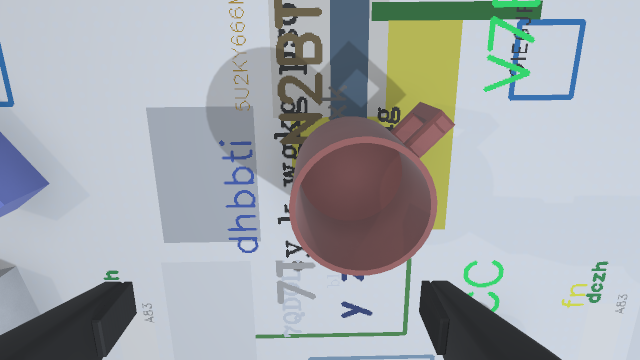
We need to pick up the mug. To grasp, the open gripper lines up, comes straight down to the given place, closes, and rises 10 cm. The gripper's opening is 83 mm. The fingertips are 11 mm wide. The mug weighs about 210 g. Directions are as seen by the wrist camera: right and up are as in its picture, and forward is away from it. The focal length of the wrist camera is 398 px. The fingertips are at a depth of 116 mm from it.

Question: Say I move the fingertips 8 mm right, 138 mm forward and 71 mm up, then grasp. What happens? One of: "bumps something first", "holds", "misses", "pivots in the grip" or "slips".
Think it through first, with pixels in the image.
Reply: Open fingertips: (248, 121) and (377, 122)
Their height above the table: 34 mm
Way in: a finger hits the mug at (391, 141).
Answer: bumps something first

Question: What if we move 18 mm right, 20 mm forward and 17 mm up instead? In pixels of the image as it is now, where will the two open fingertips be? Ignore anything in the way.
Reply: (215, 230) and (457, 230)

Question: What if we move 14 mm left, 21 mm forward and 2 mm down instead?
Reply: (123, 286) and (365, 285)
